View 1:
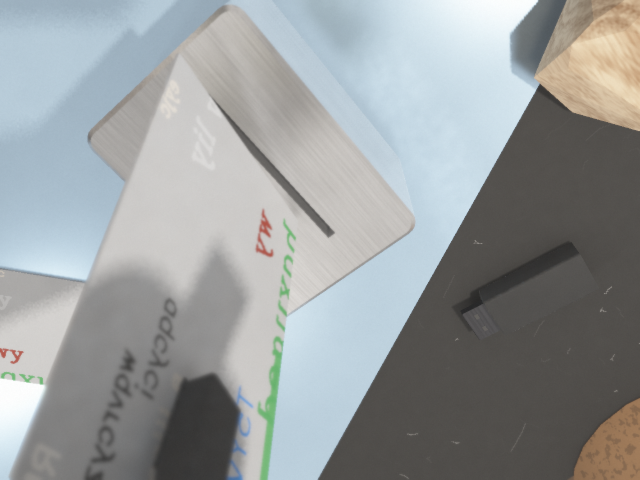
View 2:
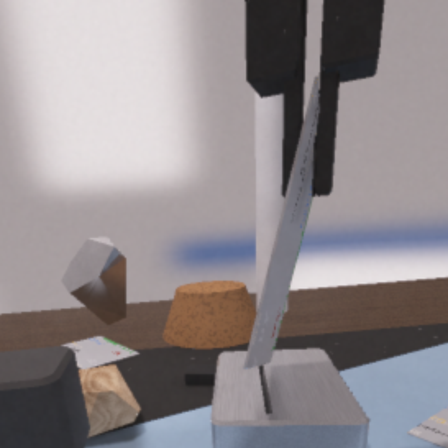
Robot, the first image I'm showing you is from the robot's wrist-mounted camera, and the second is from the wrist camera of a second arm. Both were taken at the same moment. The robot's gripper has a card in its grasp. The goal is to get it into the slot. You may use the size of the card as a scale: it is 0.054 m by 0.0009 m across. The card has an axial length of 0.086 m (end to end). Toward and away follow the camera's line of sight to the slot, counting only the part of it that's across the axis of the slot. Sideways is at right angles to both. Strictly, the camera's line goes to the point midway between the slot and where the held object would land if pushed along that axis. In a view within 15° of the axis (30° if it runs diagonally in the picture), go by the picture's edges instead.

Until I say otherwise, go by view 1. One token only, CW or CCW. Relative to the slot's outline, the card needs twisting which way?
CCW
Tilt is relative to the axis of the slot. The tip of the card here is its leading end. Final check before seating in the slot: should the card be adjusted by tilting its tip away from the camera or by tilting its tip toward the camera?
It should be adjusted by tilting its tip 21° away from the camera.
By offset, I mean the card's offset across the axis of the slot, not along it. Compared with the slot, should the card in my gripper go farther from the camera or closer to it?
It should go farther from the camera.
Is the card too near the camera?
Yes
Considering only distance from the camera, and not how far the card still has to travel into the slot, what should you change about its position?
Move it farther from the camera
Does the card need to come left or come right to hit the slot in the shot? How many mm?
Right, 5.2 mm
